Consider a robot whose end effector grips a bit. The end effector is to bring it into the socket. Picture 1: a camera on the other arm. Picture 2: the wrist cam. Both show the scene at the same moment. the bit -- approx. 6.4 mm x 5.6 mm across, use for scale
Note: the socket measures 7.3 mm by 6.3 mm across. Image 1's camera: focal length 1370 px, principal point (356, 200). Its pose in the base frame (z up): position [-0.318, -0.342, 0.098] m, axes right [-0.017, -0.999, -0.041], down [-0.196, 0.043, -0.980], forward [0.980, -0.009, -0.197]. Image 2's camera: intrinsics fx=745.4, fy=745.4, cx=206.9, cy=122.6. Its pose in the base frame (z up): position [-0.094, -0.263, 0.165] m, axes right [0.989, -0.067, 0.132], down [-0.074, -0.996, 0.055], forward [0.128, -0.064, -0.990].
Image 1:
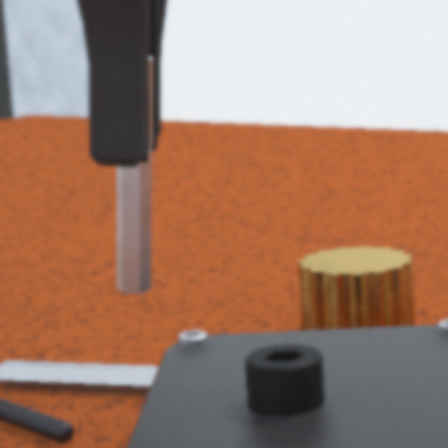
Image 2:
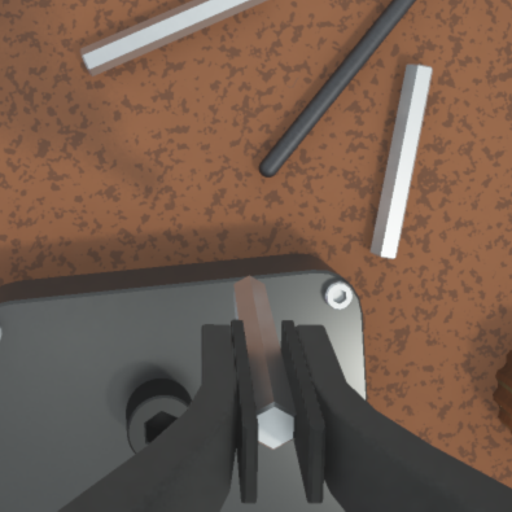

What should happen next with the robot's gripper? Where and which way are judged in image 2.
Tilt the bit's tail end 8° right and 3° towards the camera, pivoting on its tip. Turn it 4° counterclockwise, as seen from its tail end. Move the bit 23.5 mm left and 22.7 mm away from the camera. Then slide it straight in.
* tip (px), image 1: (134, 289)
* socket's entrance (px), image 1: (283, 355)
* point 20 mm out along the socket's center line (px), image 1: (277, 244)
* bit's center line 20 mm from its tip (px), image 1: (134, 187)
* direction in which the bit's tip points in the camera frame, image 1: [-0.05, 0.95, 0.32]
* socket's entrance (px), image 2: (162, 431)
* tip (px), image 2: (248, 291)
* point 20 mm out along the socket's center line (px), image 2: (171, 486)
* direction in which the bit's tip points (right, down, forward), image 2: [-0.01, -0.15, 0.99]
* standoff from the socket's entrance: 8.6 mm
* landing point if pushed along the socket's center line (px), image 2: (240, 279)
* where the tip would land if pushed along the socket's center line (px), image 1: (137, 334)

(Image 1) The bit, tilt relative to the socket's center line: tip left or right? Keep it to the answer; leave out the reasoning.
left

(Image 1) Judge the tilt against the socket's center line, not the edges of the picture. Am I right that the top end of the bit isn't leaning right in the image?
No
